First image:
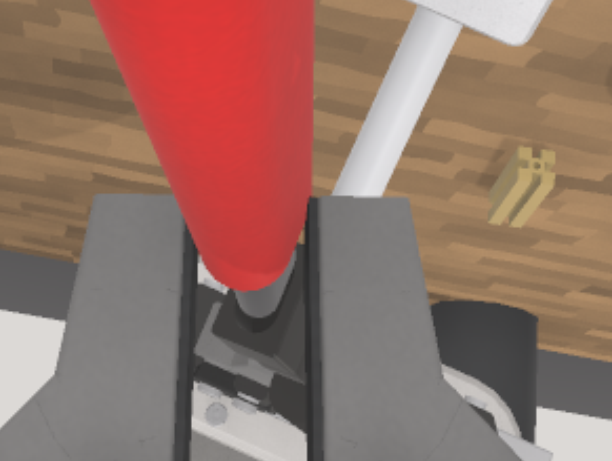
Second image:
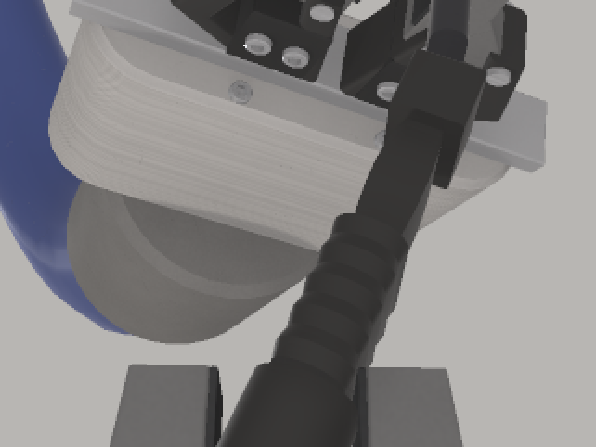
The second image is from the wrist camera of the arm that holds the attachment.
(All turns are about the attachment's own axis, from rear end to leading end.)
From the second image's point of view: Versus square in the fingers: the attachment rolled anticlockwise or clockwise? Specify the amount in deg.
0°
